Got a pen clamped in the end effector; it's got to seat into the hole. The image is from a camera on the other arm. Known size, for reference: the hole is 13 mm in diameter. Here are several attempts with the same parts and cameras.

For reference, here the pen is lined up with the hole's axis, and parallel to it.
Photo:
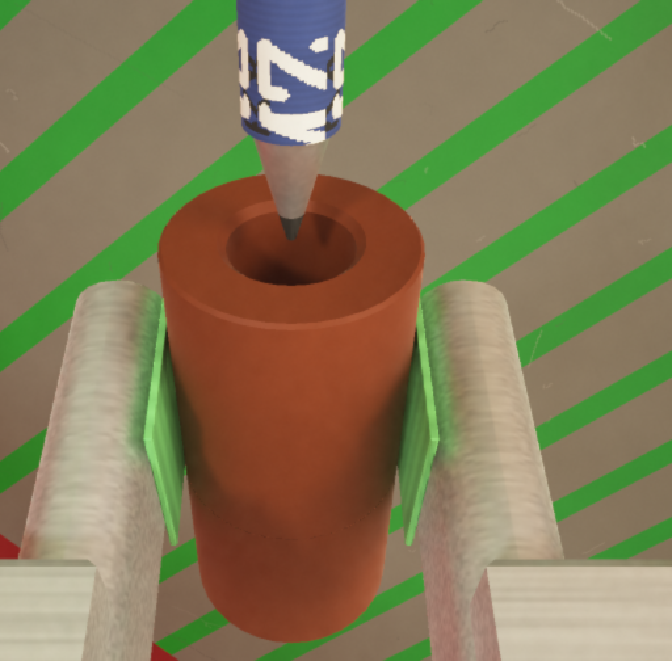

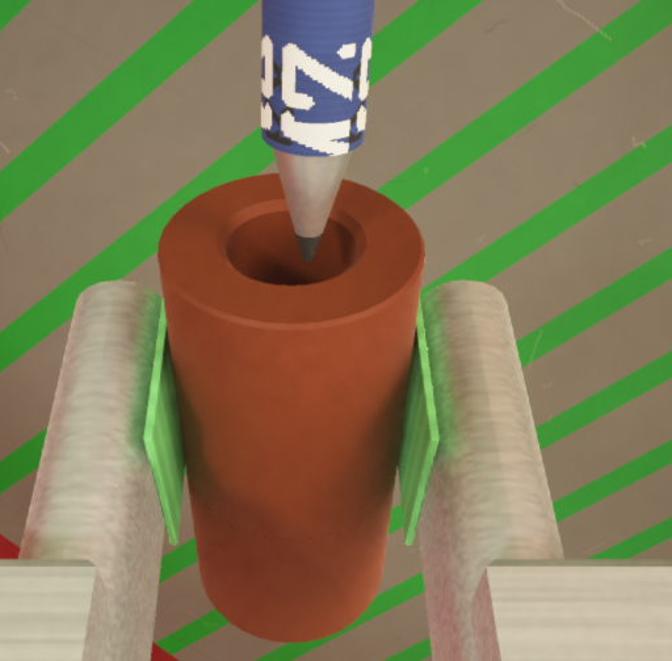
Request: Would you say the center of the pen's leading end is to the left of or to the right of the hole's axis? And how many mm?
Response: Right, 1.6 mm

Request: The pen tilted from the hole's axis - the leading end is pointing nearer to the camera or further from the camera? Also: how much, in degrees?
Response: Nearer, 4.9°

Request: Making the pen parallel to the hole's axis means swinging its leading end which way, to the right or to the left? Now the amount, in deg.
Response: Right, 1.3°
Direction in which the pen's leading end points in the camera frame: [-0.02, 0.80, 0.59]

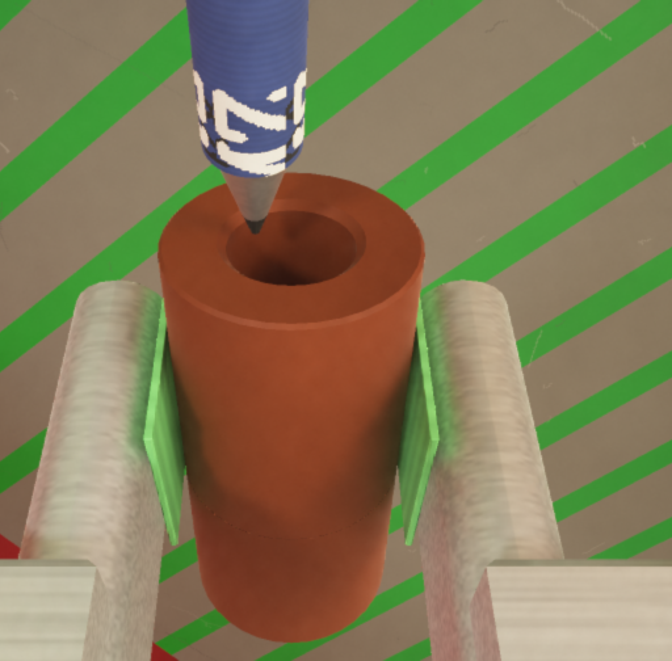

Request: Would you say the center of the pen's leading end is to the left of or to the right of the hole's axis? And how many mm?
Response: Left, 3.5 mm

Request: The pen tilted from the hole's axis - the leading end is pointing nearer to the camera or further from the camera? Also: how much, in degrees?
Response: Further, 16.7°

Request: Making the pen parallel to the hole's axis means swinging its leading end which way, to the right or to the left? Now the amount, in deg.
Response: Right, 0.4°
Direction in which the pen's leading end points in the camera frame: [-0.02, 0.53, 0.85]
